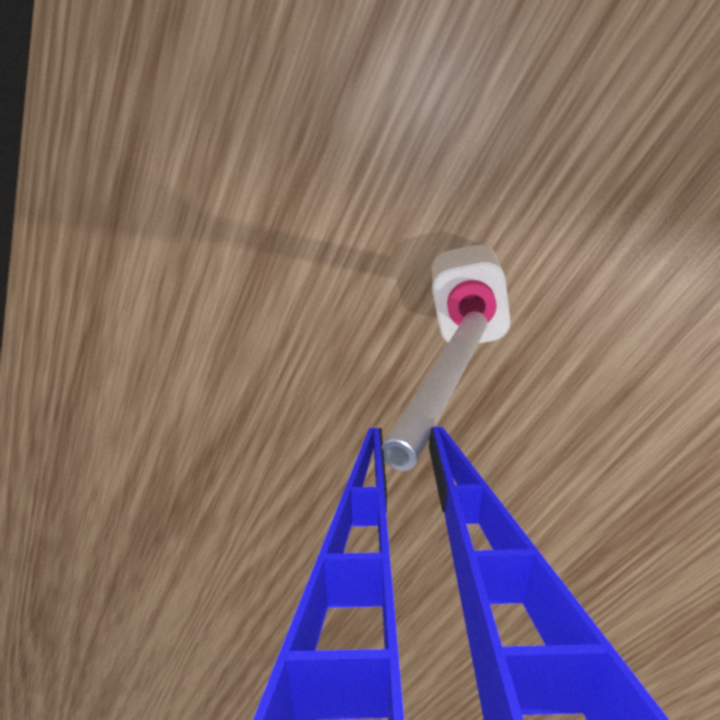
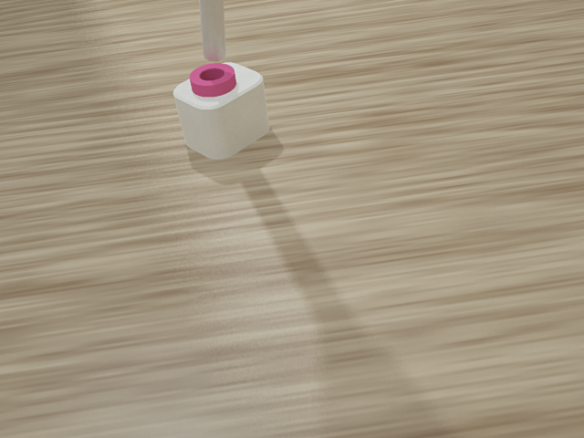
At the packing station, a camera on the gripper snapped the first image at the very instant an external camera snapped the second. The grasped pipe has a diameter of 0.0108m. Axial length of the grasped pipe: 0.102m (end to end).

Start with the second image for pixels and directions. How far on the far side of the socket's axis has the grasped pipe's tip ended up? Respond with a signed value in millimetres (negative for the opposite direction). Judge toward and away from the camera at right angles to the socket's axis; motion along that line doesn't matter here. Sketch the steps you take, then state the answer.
The second image: tip at (214, 54), socket at (211, 74)
The first image: tip at (475, 322), socket at (472, 307)
Let g be the gap along the axis, d the offset away from the second image's camera, and s the offset to the right in the second image
s ≈ 3.1 mm
In the second image it looks 9.0 mm out along the axis: 0.89 g + 0.46 d = 9.0
In the first image it looks 0.1 mm across the axis (right is positive): 0.79 d - 0.61 s = 0.1
Solving: g = 8.8 mm, d = 2.5 mm
Answer: 2.5
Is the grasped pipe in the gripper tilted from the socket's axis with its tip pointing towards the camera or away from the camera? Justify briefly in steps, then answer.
Tip at (214, 54)
20 mm back along its center line: (212, 20)
If it were straight, that would be at (207, 14)
The difference has a component of 4.9 px towards the camera
At about 0.89 px/mm, that's 4.9 / 0.89 = 5.5 mm
Its tail end leans asin(5.5 / 20) = 16° that way, so its tip points away from the camera
Answer: away
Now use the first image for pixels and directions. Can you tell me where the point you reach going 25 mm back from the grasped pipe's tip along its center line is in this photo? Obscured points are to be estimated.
(462, 345)
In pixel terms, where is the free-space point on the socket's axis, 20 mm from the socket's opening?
(475, 325)
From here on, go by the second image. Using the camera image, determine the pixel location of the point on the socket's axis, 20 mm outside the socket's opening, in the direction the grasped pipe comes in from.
(204, 35)
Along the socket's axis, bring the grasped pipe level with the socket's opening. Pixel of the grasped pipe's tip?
(217, 70)
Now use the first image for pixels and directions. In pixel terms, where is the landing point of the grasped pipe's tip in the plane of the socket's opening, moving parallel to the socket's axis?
(473, 314)
